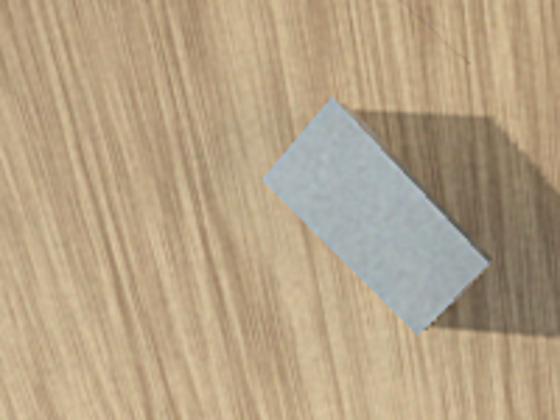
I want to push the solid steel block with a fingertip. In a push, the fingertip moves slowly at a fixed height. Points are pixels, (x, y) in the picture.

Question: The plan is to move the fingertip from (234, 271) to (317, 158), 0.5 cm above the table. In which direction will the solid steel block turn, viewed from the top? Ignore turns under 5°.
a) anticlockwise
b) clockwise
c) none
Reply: b
